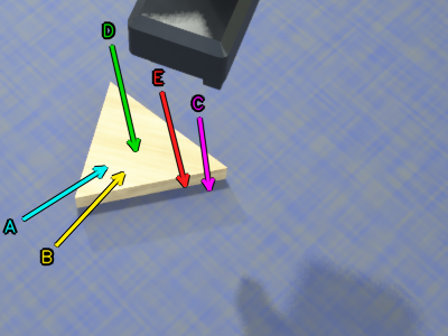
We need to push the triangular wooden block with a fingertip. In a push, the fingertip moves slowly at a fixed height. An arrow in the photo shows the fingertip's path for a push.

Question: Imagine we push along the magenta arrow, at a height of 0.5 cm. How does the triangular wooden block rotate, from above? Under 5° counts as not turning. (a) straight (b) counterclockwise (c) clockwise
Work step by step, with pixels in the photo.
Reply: The push goes from (199, 118) to (209, 188).
In the photo, it goes mostly down.
The center of mass is at (137, 153).
The push's line passes right of the center of mass.
Pushing down, right of the center of mass, turns it clockwise.
Answer: c
